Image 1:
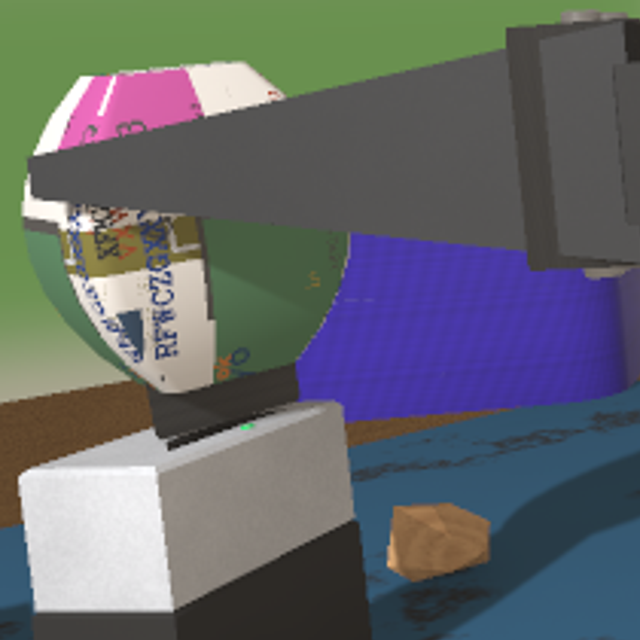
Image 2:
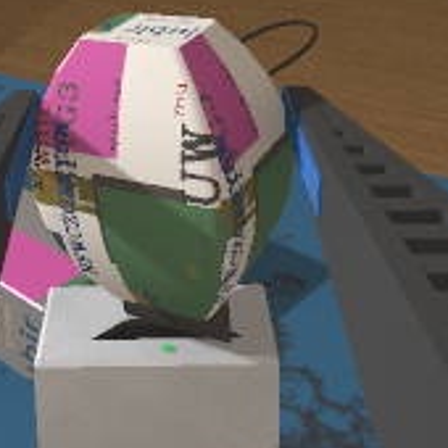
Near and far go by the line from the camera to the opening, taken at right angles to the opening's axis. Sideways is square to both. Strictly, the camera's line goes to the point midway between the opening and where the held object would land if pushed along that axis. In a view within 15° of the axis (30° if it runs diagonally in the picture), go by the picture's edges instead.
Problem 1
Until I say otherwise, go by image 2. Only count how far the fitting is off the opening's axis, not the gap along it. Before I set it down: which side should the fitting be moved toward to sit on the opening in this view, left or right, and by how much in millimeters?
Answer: Left, 2.7 millimeters
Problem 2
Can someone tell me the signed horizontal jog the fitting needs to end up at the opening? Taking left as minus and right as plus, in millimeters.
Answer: -2.7 mm
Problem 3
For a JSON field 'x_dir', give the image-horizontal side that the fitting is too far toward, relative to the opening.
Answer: right
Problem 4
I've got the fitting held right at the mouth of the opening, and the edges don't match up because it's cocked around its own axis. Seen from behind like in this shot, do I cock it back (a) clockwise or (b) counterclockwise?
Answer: b
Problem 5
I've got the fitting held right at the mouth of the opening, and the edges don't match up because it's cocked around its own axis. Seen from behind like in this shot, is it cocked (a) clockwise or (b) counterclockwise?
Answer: a
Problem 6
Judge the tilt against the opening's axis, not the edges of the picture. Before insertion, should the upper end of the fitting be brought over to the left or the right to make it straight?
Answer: right
